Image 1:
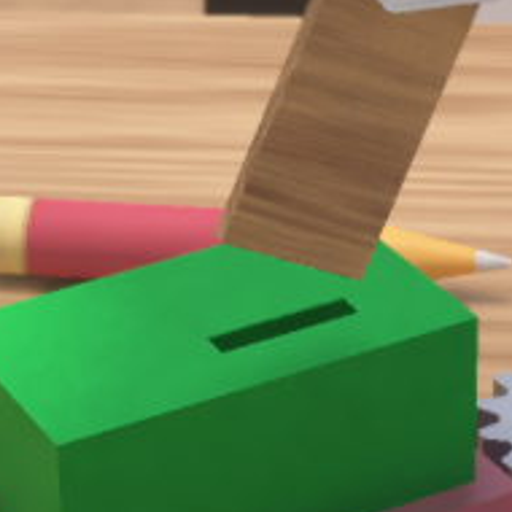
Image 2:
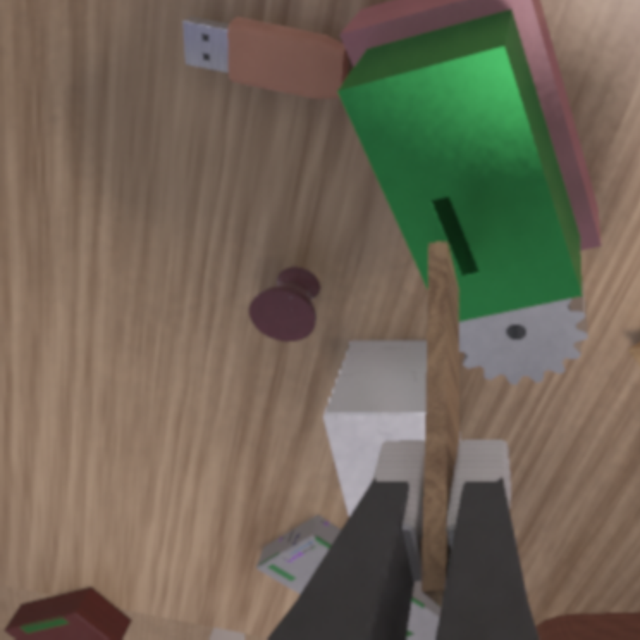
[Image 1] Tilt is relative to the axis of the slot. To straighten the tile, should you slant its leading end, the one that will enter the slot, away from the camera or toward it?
away

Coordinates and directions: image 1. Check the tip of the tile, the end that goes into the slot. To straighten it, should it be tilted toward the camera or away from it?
Away from it

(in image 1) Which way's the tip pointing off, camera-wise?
Toward the camera.

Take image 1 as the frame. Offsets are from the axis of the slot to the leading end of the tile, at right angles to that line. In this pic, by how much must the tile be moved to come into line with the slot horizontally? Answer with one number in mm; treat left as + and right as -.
+1 mm

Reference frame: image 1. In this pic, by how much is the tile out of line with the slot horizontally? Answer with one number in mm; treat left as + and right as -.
-1 mm

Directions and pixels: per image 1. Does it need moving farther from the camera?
Yes.

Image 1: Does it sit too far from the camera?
No.

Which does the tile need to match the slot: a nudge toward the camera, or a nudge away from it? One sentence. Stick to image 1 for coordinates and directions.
It needs a nudge away from the camera.

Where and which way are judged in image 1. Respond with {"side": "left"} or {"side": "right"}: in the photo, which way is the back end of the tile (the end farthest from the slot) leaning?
{"side": "right"}

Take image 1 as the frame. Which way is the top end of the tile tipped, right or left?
It's tipped right.
